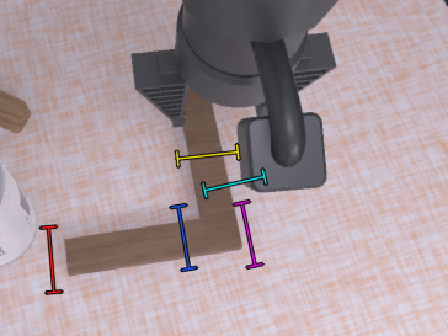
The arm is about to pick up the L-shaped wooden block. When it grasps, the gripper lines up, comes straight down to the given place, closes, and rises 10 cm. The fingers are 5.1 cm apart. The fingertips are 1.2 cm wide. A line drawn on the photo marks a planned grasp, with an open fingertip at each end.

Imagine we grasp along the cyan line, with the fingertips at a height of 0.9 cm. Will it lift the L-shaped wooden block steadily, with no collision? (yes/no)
no
